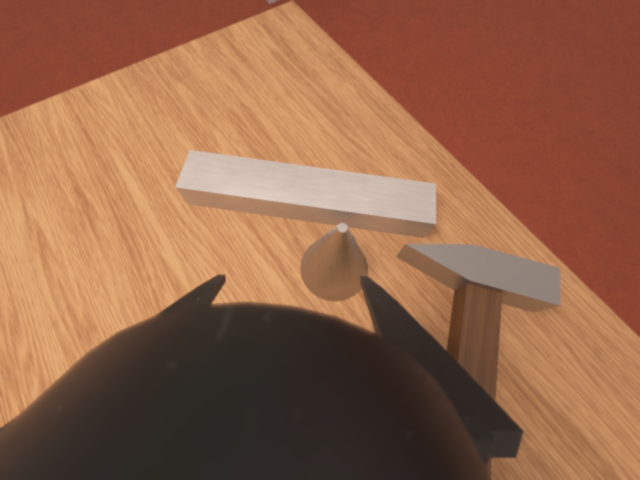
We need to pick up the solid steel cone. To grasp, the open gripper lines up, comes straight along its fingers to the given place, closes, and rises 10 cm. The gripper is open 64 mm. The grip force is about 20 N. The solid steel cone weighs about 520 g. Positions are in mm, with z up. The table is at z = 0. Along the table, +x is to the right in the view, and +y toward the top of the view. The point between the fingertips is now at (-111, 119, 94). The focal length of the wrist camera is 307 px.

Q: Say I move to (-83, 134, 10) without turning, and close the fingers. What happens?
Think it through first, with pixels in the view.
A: Open fingertips: (295, 288) and (380, 289)
Their height above the table: 10 mm
Way in: clear.
The fingers overlap it by 6 mm from their tips.
They only catch its edge, so the first finger pushes it aside.
Answer: A finger catches its edge, and pushes it aside.
